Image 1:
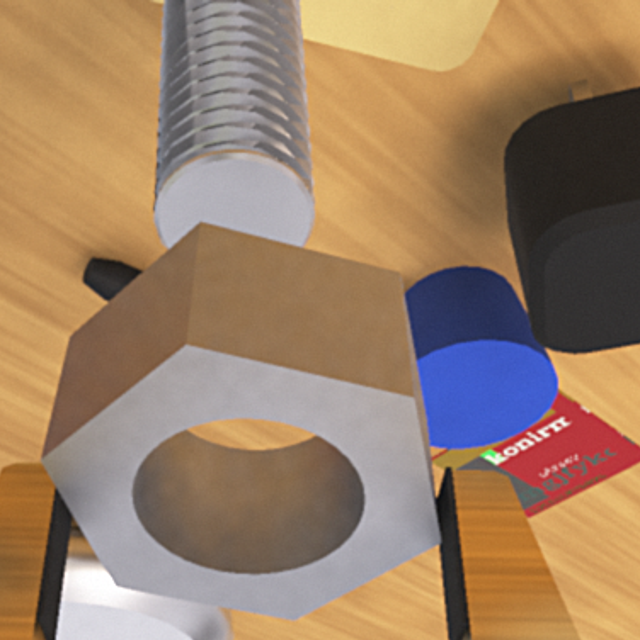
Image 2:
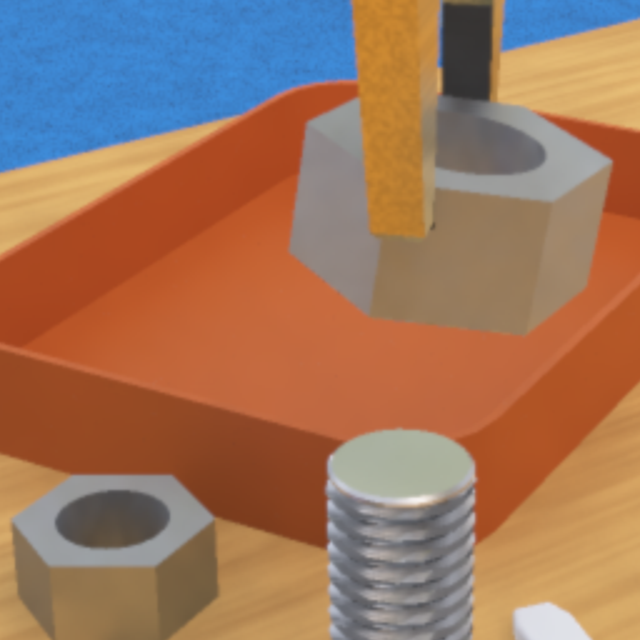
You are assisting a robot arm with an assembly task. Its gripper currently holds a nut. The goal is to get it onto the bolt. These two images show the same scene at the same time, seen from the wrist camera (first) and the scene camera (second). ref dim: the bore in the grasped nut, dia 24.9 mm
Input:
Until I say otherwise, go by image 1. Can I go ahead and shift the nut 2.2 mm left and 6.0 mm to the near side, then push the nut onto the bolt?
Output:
No. That move goes the wrong way. Swing the nut's back end 3° right and 8° to the far side, pivoting on its leading end. Move the nut 2.2 mm left and 6.0 mm to the far side. Then push it straight on.
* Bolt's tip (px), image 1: (234, 222)
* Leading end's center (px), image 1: (254, 376)
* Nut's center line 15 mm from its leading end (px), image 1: (249, 466)
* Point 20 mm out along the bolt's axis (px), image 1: (235, 325)
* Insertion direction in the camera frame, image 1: [-0.02, -0.84, 0.55]
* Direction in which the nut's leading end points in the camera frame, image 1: [0.03, -0.75, 0.66]
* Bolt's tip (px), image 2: (401, 462)
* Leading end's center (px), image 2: (438, 271)
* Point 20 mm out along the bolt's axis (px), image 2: (400, 347)
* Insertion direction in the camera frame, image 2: [0.00, 0.89, 0.46]
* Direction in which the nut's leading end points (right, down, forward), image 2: [-0.15, 0.88, 0.44]
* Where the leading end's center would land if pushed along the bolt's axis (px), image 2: (436, 473)
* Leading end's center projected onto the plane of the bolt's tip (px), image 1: (249, 188)
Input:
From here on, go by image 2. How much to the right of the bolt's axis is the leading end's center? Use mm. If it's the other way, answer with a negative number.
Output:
5.5
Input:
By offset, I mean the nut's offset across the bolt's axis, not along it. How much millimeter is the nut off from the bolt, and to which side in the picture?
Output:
5.5 mm to the right
